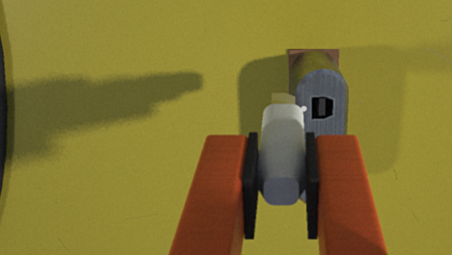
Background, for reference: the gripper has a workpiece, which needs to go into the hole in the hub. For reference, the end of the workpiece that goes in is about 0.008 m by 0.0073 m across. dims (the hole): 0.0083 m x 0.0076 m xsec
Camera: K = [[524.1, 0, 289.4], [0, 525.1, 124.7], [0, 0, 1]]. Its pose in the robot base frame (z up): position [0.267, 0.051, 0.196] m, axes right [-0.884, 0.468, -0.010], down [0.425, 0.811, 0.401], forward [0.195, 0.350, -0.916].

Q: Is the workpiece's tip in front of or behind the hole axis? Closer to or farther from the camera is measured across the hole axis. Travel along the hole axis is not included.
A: in front
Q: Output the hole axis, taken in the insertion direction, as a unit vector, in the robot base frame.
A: [0.08, -0.04, -1.00]
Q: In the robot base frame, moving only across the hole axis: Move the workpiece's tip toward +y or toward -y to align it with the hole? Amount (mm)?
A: +y, 12.7 mm
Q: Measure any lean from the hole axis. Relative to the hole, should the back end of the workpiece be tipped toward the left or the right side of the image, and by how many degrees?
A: Toward the right side, 5 degrees
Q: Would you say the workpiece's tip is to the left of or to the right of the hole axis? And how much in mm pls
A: left, 12.2 mm
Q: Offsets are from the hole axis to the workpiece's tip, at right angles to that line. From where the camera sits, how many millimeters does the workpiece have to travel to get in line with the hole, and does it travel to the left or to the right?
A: 12.2 mm, to the right
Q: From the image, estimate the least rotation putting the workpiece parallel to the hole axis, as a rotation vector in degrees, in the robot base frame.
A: [0, -5, 0]
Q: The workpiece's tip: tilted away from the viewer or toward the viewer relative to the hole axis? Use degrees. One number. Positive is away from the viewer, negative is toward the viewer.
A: -1
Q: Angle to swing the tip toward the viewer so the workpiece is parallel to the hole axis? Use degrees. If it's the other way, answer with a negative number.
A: -1
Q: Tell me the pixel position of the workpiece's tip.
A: (283, 104)
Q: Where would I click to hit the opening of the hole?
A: (322, 107)
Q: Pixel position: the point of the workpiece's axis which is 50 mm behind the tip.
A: (281, 188)
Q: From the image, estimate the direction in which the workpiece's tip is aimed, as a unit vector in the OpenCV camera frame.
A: [0.00, -0.43, 0.90]
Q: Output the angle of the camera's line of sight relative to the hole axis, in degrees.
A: 23 degrees
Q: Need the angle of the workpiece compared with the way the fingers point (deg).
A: 0 degrees
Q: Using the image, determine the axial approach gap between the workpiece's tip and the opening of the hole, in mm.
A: 13.0 mm
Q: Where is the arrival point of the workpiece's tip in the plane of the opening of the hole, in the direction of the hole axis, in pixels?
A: (281, 90)
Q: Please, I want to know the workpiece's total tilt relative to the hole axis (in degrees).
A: 5 degrees
